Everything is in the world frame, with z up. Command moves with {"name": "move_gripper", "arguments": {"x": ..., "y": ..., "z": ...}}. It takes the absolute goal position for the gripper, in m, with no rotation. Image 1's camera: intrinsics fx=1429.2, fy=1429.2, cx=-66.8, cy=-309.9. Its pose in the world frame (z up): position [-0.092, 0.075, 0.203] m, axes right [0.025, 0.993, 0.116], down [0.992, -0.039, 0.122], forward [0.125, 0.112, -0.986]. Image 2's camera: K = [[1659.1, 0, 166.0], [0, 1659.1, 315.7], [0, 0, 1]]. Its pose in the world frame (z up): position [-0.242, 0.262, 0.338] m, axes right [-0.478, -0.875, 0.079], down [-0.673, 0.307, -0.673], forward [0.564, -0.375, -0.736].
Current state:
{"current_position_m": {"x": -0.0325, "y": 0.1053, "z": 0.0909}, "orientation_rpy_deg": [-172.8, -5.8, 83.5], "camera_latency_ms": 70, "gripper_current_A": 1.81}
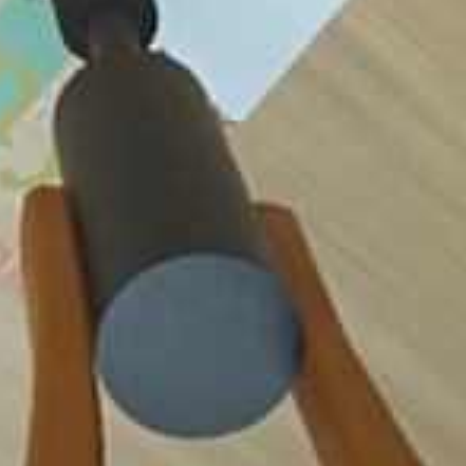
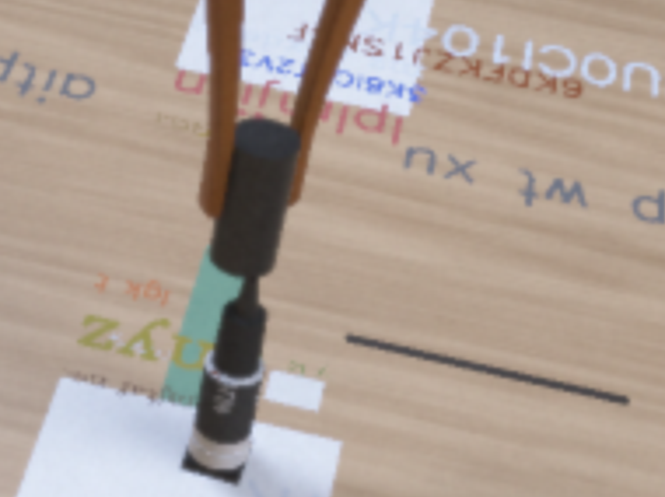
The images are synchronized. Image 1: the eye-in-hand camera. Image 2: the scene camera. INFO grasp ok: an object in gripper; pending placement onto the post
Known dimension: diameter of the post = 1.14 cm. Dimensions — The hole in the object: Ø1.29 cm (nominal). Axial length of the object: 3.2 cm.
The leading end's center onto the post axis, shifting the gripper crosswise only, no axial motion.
{"name": "move_gripper", "arguments": {"x": -0.0365, "y": 0.1047, "z": 0.0913}}

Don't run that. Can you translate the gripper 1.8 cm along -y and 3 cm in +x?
{"name": "move_gripper", "arguments": {"x": -0.0025, "y": 0.0873, "z": 0.0909}}
